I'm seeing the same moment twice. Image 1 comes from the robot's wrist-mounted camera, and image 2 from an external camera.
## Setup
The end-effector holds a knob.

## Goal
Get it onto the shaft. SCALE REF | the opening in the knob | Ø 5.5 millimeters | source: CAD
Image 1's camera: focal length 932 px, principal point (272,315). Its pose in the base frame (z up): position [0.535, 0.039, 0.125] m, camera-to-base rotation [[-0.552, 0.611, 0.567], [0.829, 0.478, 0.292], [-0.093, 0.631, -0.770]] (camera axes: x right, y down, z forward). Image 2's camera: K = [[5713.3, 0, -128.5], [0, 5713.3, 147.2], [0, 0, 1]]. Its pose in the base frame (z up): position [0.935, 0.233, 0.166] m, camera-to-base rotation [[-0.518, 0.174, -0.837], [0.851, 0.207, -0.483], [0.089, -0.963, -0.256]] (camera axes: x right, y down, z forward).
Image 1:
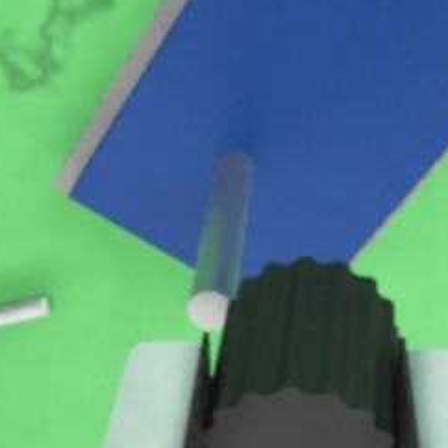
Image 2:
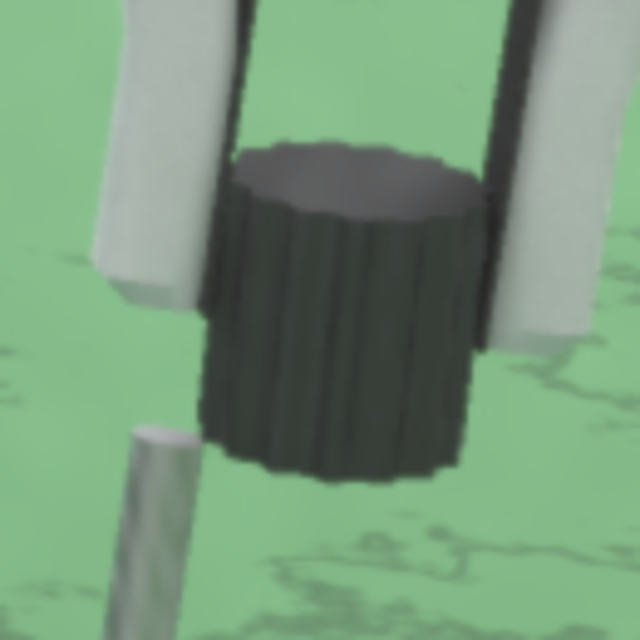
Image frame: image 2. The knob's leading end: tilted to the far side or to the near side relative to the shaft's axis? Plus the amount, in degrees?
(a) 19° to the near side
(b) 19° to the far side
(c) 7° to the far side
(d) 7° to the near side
c
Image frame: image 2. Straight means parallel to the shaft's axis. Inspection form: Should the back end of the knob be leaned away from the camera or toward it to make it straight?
The back end should be leaned 7° away from the camera.
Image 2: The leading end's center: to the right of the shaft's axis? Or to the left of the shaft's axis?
right
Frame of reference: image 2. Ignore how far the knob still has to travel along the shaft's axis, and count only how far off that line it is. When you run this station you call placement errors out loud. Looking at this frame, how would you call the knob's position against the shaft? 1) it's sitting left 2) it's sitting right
2
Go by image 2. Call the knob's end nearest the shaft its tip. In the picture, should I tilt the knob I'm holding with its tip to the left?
Yes
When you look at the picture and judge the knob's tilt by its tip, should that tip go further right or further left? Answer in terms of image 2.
The tip should go further left.
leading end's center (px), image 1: (311,324)
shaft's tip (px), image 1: (210,311)
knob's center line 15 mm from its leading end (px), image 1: (300,427)
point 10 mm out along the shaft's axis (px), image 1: (201,367)
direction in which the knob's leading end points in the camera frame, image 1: [0.10, -0.65, 0.75]
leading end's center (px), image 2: (329,438)
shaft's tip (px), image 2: (168,436)
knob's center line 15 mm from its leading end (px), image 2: (352,233)
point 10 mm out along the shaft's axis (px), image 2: (190,296)
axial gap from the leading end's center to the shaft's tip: 1.3 mm
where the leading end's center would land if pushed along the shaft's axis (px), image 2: (326,457)
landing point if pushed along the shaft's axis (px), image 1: (311,317)
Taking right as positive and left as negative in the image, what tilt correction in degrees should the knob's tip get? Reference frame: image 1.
-3°
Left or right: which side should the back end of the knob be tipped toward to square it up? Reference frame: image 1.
Right
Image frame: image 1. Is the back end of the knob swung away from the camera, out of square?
Yes
